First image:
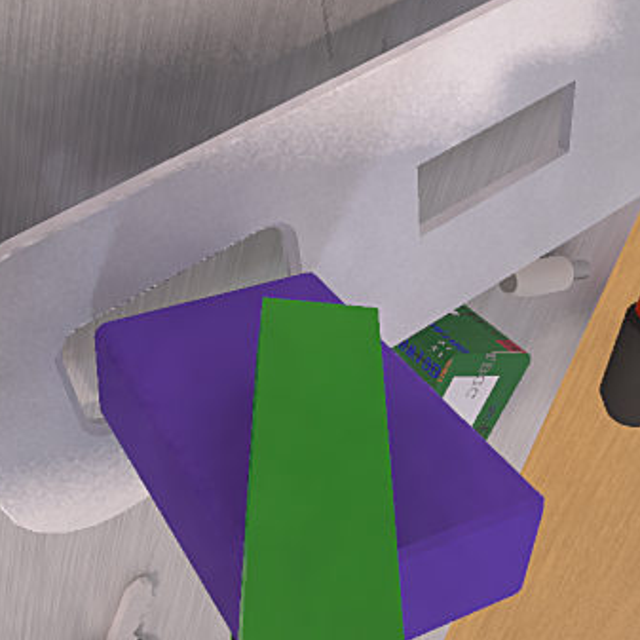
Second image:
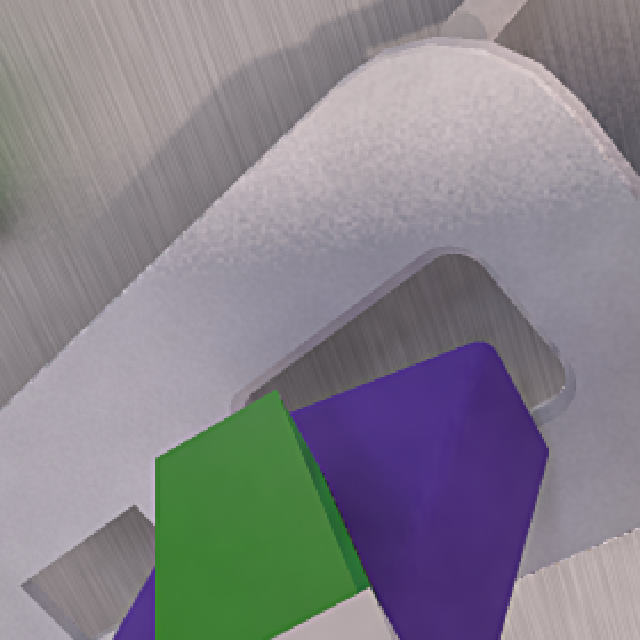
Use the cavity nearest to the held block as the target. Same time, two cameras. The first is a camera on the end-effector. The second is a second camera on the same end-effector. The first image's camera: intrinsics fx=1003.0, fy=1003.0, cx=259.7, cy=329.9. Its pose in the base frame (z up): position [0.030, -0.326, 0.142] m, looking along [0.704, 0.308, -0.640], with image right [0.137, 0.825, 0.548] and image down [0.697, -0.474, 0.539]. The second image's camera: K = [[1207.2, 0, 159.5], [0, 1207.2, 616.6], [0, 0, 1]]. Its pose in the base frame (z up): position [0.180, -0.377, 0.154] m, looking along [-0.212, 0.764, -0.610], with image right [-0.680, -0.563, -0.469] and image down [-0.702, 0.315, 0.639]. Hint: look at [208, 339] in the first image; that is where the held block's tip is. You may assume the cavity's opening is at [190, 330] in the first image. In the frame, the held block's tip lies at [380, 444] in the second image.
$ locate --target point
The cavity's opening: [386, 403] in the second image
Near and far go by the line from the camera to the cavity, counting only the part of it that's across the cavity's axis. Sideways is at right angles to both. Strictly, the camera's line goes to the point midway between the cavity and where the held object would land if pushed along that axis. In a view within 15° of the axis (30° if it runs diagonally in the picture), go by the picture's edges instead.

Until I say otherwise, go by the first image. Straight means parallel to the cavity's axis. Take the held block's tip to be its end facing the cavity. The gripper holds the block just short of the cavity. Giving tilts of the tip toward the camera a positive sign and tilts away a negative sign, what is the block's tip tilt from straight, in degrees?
-6°
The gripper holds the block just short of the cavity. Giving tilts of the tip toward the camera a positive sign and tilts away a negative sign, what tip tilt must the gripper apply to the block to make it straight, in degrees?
+6°
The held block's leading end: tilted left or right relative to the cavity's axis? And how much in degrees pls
right, 3°
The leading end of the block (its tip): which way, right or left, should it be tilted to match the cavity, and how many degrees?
Left, 3°
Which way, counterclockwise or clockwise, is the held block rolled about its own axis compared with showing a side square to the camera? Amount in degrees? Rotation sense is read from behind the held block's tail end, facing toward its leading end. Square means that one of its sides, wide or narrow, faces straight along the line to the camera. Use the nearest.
clockwise, 30°
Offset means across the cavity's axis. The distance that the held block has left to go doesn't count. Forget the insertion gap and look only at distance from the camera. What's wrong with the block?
Too close to the camera.
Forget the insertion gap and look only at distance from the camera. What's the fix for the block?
Move it away from the camera.
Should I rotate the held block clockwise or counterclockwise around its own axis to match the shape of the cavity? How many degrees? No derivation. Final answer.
counterclockwise, 14°
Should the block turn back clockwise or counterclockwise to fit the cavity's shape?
counterclockwise
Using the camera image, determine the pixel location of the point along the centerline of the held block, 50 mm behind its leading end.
[375, 551]
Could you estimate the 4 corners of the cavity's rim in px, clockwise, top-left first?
[58, 346], [287, 222], [301, 317], [95, 437]
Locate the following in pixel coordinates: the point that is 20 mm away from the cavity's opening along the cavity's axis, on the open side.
[255, 400]
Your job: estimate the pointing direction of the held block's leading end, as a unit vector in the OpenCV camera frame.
[-0.46, -0.53, 0.72]
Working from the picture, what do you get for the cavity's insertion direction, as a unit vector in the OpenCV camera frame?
[-0.55, -0.54, 0.64]
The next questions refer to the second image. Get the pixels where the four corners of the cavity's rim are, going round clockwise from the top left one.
[228, 412], [457, 245], [577, 391], [331, 527]
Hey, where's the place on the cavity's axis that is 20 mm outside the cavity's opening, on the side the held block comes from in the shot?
[327, 492]
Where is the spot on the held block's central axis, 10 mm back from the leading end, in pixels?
[360, 491]
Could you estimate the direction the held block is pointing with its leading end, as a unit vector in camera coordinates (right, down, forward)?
[0.36, -0.66, 0.66]
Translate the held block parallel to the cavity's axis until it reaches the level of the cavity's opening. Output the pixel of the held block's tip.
[398, 418]
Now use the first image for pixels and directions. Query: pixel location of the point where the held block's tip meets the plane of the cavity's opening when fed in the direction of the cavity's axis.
[188, 319]
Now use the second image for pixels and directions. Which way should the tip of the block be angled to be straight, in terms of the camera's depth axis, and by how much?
Toward the camera, 3°
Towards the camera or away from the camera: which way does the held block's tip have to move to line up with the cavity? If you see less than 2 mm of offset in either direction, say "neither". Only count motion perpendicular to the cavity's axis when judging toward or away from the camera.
neither
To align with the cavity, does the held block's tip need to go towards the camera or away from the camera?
towards
